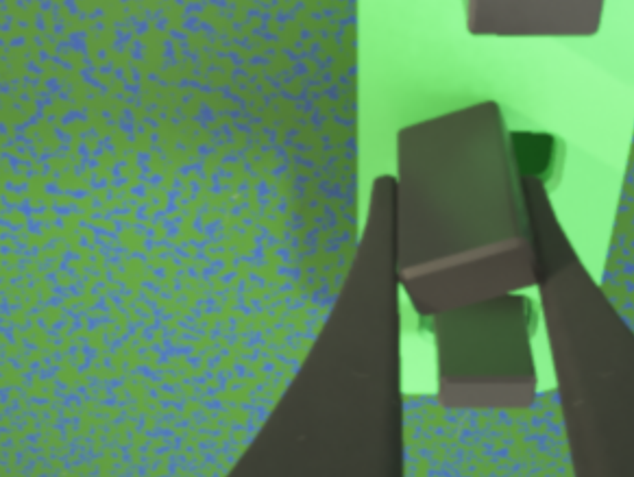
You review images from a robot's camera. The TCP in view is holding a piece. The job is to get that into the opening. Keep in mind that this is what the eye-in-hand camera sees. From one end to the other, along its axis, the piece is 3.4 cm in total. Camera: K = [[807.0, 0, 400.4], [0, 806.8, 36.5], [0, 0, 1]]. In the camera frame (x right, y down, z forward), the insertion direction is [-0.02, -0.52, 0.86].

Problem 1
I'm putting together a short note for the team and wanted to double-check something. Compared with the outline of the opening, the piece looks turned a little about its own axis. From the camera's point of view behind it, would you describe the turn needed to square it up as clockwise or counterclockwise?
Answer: Clockwise

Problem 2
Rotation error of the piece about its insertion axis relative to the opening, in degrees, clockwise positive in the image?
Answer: -22.0

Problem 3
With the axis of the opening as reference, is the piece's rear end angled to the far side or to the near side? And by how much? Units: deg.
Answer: 3.0 deg to the near side

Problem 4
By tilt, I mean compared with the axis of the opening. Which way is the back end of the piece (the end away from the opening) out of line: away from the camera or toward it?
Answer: Toward it

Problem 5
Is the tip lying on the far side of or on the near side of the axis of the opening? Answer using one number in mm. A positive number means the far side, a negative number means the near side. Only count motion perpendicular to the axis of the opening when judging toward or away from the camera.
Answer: -8.5

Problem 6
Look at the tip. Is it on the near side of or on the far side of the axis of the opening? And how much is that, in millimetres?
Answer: 8.5 mm to the near side

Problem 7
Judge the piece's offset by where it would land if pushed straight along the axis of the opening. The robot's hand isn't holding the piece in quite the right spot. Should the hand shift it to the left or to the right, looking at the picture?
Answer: It should shift it to the right.

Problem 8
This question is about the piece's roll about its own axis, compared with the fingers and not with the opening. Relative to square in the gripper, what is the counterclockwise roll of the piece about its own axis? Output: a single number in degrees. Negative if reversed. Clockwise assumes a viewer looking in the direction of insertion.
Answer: +22.0

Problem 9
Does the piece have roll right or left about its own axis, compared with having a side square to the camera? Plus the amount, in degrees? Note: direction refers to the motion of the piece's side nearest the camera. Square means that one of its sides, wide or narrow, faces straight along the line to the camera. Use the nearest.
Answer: 13.4 deg left

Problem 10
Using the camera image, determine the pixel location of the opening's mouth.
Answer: (495, 164)

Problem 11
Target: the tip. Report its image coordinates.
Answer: (453, 132)

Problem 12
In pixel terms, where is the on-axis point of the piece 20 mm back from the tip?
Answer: (462, 212)

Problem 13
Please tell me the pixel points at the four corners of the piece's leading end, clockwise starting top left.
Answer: (400, 129), (492, 100), (505, 134), (415, 162)

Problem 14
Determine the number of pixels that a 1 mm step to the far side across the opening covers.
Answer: 4.5

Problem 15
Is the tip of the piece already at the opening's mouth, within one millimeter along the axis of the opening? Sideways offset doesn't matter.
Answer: yes

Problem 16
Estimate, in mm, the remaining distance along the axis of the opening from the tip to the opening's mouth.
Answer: 0.4 mm

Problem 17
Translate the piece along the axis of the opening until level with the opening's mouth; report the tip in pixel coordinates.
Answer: (453, 130)
